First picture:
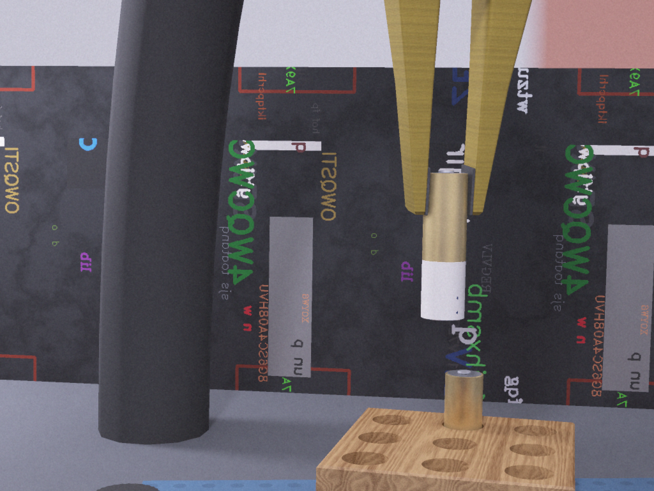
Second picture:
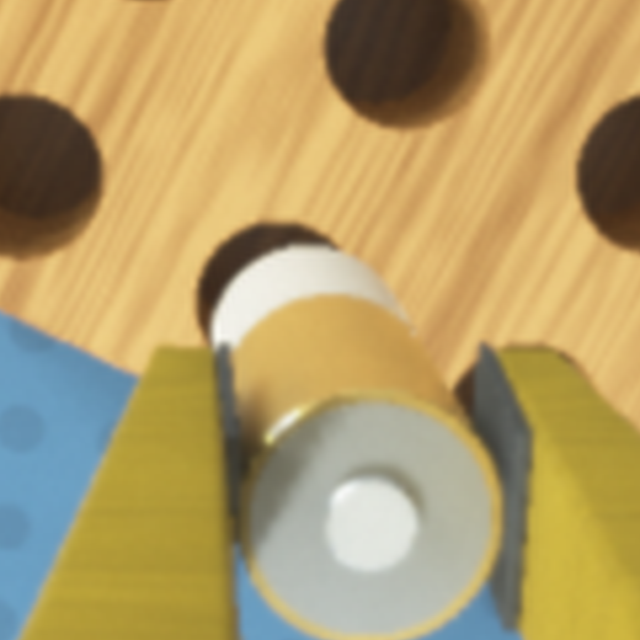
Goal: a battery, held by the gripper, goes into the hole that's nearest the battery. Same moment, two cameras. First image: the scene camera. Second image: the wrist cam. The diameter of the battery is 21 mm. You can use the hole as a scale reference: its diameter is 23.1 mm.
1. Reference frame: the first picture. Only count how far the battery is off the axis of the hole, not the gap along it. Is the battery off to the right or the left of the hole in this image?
The left

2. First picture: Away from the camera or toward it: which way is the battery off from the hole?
away

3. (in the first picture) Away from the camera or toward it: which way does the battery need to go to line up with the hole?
toward
